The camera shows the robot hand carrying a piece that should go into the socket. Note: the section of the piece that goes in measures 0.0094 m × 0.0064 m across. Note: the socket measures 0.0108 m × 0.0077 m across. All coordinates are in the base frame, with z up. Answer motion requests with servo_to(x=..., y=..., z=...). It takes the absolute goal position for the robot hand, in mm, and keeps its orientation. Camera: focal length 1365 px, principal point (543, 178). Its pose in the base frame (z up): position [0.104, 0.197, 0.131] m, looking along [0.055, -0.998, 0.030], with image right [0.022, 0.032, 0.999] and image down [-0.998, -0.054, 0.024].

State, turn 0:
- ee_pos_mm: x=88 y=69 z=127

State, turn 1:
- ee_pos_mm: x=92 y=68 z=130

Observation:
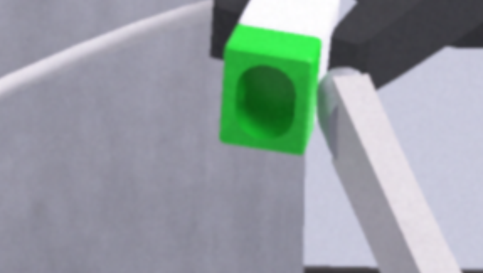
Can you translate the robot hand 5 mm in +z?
servo_to(x=92, y=68, z=135)
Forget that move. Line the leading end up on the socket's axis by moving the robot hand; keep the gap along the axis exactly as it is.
servo_to(x=90, y=66, z=120)
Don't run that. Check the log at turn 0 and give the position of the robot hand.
x=88 y=69 z=127
